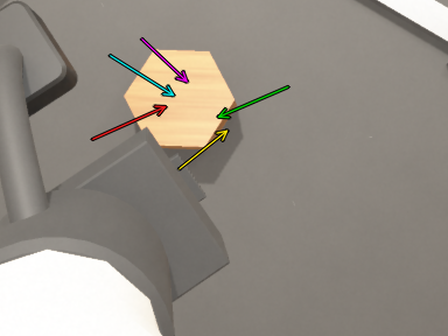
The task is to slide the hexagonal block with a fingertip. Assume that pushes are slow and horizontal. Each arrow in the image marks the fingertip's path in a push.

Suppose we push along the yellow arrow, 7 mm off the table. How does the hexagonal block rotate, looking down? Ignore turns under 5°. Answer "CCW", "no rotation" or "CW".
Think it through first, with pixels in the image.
The push goes from (179, 168) to (226, 130).
In the image, it goes mostly right.
The center of mass is at (181, 100).
The push's line passes below the center of mass.
Pushing right, below the center of mass, turns it counterclockwise.
Answer: CCW
